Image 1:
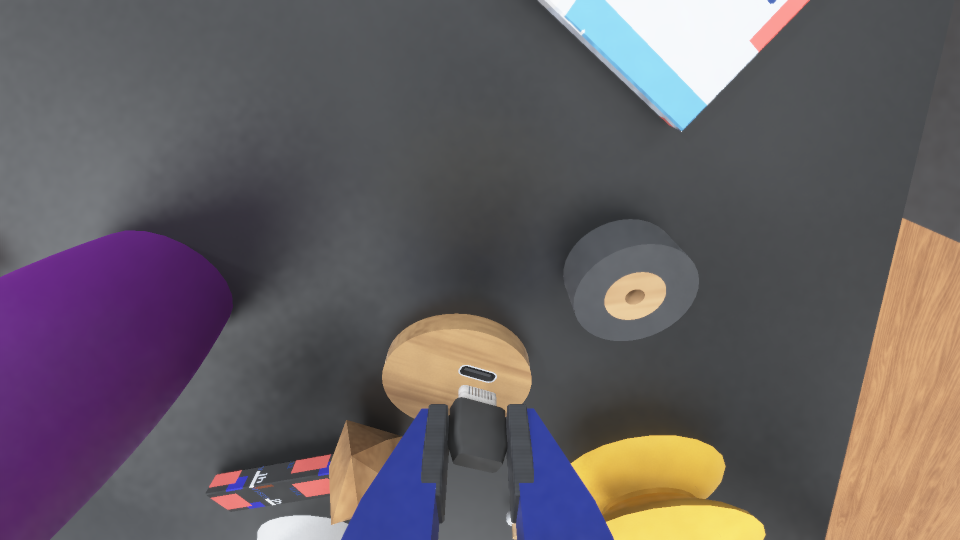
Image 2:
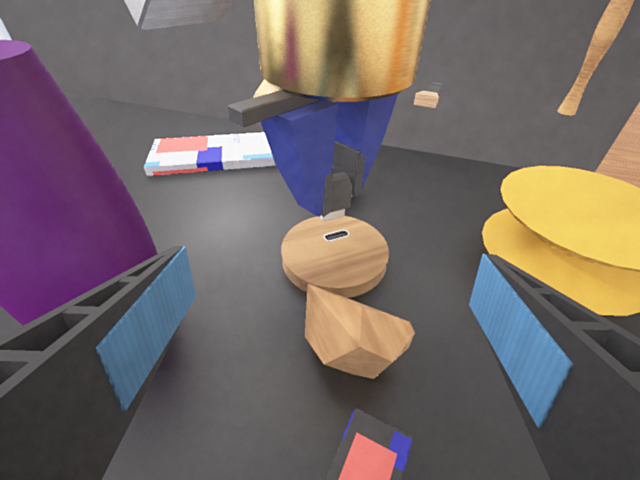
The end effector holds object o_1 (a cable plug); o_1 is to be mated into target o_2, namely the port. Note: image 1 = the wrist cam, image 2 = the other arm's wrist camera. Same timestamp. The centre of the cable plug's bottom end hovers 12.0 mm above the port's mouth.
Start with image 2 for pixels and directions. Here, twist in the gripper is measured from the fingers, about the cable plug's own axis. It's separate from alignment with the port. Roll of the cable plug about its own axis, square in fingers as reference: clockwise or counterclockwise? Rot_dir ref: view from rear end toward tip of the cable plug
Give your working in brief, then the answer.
Across its tip, its midline runs from [321, 219] to [343, 214]
Square in the fingers, that would run from [324, 222] to [340, 211]
So it's rolled about 23° clockwise
So: clockwise
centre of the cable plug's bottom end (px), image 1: [477, 392]
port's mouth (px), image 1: [477, 373]
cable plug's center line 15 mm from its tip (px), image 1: [477, 428]
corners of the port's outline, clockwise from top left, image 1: [463, 364], [497, 374], [491, 382], [458, 373]
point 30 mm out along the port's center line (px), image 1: [478, 443]
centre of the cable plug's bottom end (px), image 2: [332, 217]
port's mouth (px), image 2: [336, 235]
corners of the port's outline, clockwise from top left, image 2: [323, 235], [345, 229], [349, 234], [327, 241]
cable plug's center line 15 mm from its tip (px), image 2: [333, 195]
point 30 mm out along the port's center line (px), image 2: [339, 193]
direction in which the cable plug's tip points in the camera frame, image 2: [-0.02, 0.75, 0.66]
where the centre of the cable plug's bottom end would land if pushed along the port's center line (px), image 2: [331, 232]
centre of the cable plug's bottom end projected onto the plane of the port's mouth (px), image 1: [477, 367]
